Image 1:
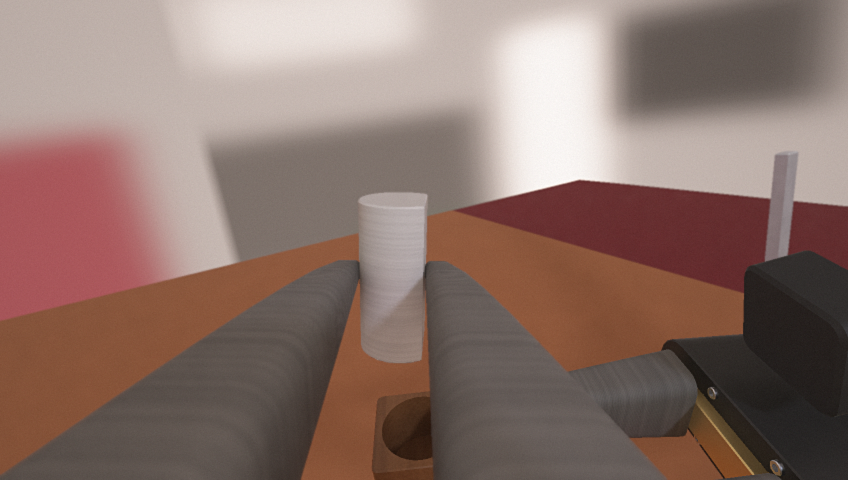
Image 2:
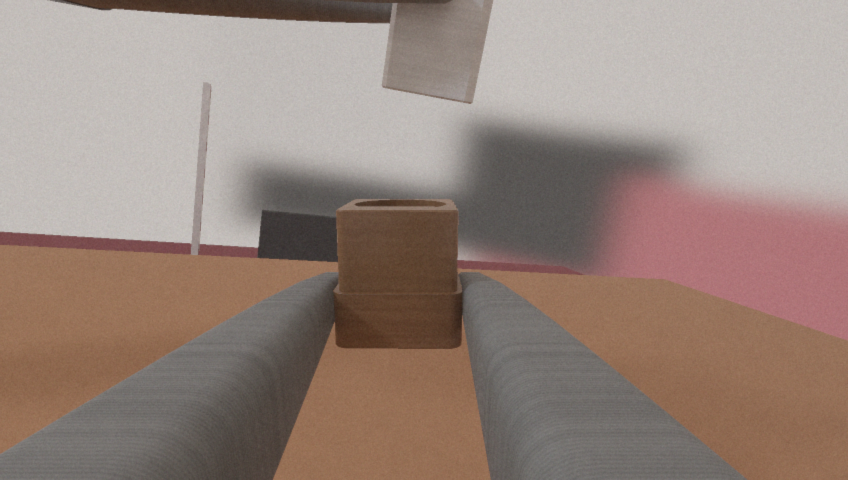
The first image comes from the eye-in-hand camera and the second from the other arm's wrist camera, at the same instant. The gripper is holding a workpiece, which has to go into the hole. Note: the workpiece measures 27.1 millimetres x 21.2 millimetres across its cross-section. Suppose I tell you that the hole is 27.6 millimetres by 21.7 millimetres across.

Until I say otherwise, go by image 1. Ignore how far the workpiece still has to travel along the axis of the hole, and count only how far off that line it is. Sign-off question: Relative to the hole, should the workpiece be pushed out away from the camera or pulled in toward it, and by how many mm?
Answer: In toward the camera, 8 mm
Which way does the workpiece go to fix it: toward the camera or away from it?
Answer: Toward the camera, 8 mm.
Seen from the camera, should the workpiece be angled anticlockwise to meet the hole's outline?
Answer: Yes
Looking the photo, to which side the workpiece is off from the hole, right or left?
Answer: Left
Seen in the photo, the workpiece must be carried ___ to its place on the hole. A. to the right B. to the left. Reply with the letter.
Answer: A
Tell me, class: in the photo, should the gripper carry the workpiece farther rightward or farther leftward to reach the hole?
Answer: It should carry it farther rightward.
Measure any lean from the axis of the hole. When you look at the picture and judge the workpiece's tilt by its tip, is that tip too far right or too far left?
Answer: The tip is too far left.
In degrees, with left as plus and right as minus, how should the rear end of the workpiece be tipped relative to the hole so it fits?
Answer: +9°
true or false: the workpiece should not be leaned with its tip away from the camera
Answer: false
